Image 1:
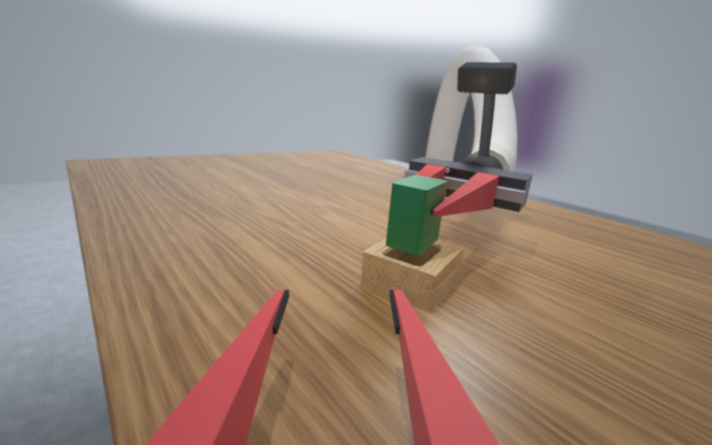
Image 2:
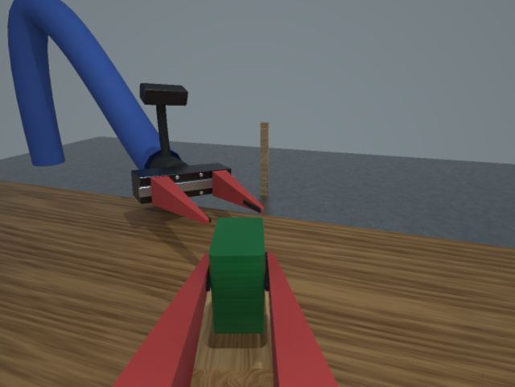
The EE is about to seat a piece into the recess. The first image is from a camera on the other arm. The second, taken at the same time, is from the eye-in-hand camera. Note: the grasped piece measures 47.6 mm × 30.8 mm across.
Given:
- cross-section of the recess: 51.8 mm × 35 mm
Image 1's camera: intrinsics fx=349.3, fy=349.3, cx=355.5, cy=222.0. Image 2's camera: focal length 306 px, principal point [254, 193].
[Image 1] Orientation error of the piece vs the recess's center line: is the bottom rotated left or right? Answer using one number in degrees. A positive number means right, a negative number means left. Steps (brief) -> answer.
Bottom at [412, 242]
50 mm back along its center line: [420, 187]
If it were straight, that would be at [420, 187]
The difference has a component of 0.0 px right
At about 1.22 px/mm, that's 0.0 / 1.22 = 0.0 mm
Its back end leans asin(0.0 / 50) = 0° that way
Answer: 0
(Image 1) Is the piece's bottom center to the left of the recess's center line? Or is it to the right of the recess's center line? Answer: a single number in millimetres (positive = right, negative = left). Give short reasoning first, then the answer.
Bottom at [412, 242], recess at [413, 250]
Gap along the axis ≈ 7.1 mm
Pushed straight in, it lands at [411, 249]
Its miss has a component of 2.0 px left
Scale that way ≈ 1.14 px/mm
Offset = 2.0 / 1.14 = 1.8 mm
Answer: -1.8
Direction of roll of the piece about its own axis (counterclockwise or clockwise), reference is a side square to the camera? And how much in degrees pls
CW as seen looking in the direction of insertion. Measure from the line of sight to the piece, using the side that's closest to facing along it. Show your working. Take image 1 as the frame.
Across its bottom, its midline runs from [397, 237] to [428, 247]
Square to the camera, that would run from [395, 239] to [430, 244]
So it's rolled about 22° clockwise
Answer: clockwise, 22 degrees
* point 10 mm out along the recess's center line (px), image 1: [414, 239]
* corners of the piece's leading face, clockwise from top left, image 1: [384, 245], [408, 230], [438, 239], [417, 256]
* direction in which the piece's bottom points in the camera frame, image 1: [-0.07, 0.94, 0.34]
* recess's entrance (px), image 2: [237, 314]
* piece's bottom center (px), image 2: [240, 306]
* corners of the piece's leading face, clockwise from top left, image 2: [221, 283], [262, 283], [264, 333], [213, 334]
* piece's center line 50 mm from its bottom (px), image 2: [238, 240]
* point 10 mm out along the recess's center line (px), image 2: [237, 302]
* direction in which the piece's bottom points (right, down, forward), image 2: [0.00, 0.94, 0.35]
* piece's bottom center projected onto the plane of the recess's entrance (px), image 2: [240, 314]
